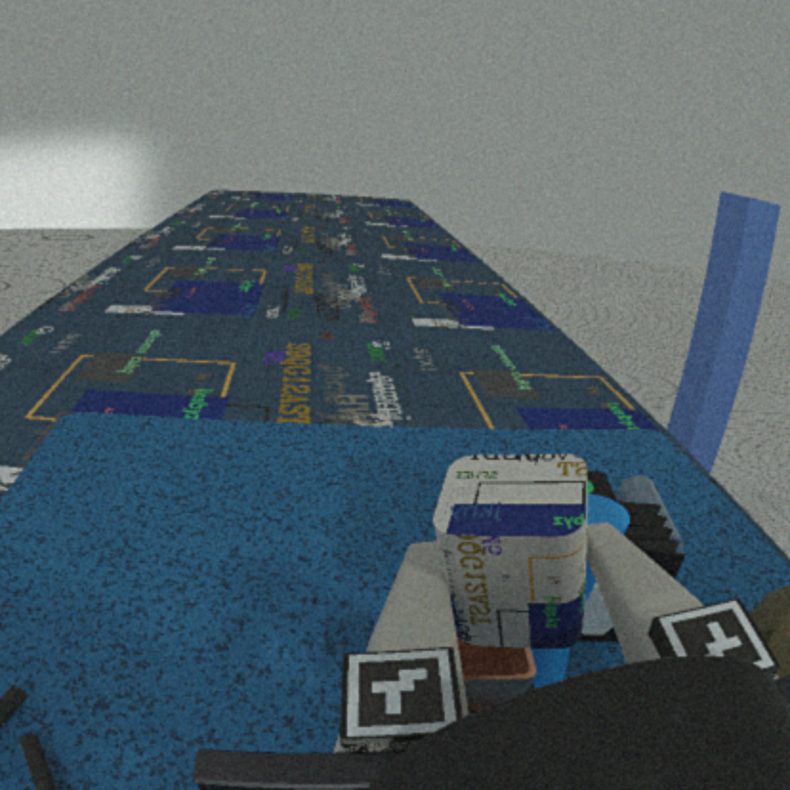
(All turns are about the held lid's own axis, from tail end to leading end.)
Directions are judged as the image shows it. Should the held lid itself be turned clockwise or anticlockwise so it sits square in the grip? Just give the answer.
anticlockwise
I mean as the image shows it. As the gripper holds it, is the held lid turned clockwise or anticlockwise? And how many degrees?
clockwise, 18°
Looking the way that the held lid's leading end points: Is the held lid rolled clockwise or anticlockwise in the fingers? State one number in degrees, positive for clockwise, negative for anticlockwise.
18
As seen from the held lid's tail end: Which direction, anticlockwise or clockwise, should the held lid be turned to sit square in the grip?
anticlockwise
